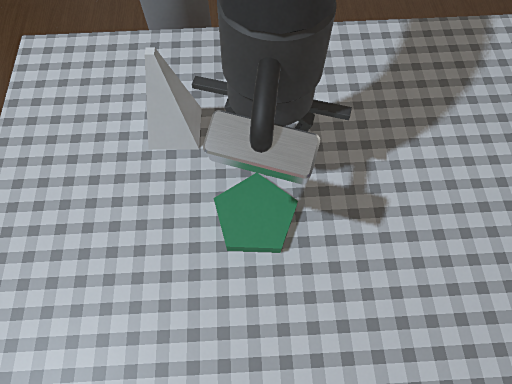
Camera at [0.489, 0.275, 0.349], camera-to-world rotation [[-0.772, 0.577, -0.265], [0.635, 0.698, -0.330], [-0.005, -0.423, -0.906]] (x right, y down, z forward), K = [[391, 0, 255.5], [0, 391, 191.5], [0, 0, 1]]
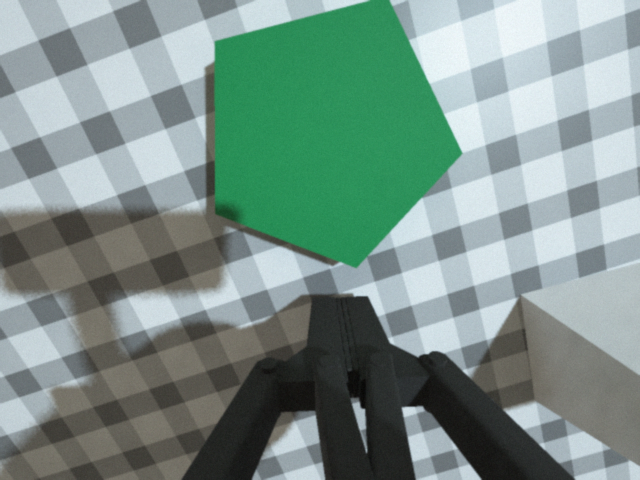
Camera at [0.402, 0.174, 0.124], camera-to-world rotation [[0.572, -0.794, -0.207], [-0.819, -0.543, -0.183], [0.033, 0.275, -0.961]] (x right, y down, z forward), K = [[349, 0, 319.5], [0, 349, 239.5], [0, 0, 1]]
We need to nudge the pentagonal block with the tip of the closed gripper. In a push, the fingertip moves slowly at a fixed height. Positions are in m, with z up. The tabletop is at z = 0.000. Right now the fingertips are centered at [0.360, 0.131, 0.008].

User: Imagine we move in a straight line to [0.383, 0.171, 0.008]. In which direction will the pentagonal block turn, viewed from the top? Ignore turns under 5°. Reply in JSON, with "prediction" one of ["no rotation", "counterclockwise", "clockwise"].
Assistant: {"prediction": "clockwise"}
